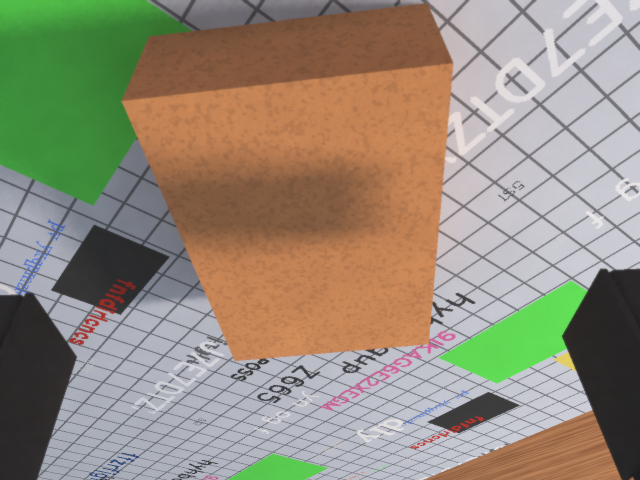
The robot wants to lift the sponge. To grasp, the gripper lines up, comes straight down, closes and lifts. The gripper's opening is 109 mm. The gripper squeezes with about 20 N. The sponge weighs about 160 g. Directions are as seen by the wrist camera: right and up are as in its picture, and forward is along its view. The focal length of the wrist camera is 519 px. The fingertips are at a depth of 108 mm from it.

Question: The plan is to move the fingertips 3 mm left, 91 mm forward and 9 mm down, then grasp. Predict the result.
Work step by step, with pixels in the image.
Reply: Open fingertips: (170, 309) and (453, 297)
Their height above the table: 5 mm
Way in: clear.
The fingers overlap it by 24 mm from their tips.
Width at the pads: 67 mm
Once gripped, the pads press on it head-on.
Weight: about 160 g
Center of mass: (312, 216), 51 mm horizontally from the middle of where it's gripped
The pads can hold that.
Answer: It's held firmly, and lifts cleanly.

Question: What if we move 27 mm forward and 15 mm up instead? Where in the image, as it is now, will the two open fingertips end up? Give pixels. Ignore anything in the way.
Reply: (110, 250) and (526, 233)

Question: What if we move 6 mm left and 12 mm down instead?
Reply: (29, 384) and (551, 362)

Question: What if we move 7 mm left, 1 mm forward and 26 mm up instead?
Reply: (29, 200) and (544, 180)
